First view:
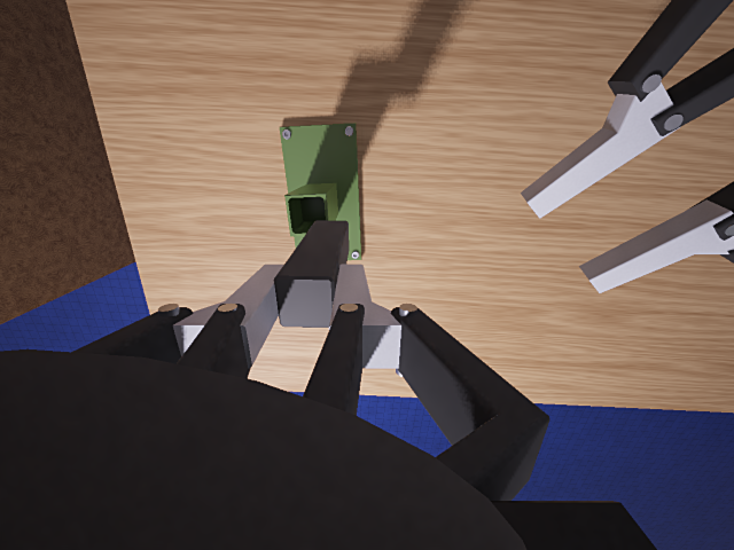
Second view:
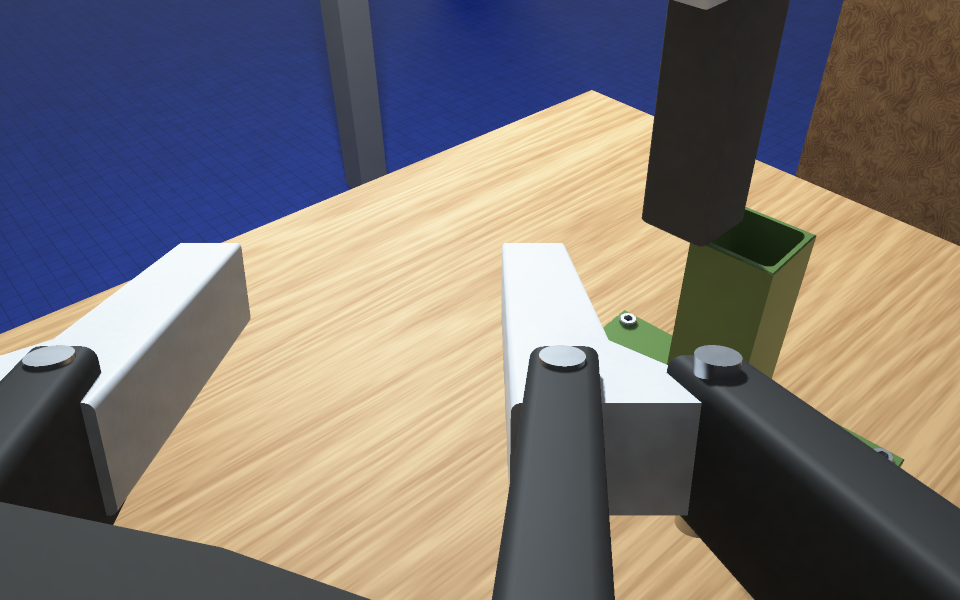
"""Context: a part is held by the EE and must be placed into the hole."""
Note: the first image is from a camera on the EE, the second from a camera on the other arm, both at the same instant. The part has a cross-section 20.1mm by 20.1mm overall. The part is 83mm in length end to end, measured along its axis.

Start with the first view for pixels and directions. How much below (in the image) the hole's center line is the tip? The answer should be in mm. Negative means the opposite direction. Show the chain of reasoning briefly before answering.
Tip at x=332, y=237, hole at x=307, y=215
Gap along the axis ≈ 6.4 mm
Pushed straight in, it lands at x=333, y=234
Its miss has a component of 18.7 px down in the image
Scale that way ≈ 1.64 px/mm
Offset = 18.7 / 1.64 = 11.4 mm
So: 11.4
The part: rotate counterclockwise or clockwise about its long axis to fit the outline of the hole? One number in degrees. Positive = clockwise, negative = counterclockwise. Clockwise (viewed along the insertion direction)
-3
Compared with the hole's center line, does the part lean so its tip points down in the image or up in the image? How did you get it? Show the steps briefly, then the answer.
Tip at x=332, y=237
50 mm back along its center line: x=319, y=268
If it were straight, that would be at x=321, y=265
The difference has a component of 3.0 px down in the image
At about 2.14 px/mm, that's 3.0 / 2.14 = 1.4 mm
Its back end leans asin(1.4 / 50) = 2° that way, so its tip points up in the image
So: up
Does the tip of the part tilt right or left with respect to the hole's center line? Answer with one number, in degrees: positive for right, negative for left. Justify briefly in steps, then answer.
Tip at x=332, y=237
50 mm back along its center line: x=319, y=268
If it were straight, that would be at x=321, y=265
The difference has a component of 2.4 px left
At about 2.27 px/mm, that's 2.4 / 2.27 = 1.1 mm
Its back end leans asin(1.1 / 50) = 1° that way, so its tip points right
So: 1
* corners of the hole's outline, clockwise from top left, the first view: x=287, y=198, x=323, y=196, x=326, y=232, x=292, y=233
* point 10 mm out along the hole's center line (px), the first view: x=304, y=218
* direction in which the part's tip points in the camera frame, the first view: [0.03, -0.43, 0.90]
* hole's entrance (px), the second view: x=754, y=236
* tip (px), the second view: x=691, y=221
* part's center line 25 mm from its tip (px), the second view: x=706, y=135
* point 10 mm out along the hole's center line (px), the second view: x=761, y=205
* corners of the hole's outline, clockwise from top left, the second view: x=699, y=237, x=738, y=206, x=808, y=234, x=770, y=269
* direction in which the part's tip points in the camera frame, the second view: [0.02, 0.80, 0.61]
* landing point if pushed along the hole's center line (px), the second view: x=687, y=241
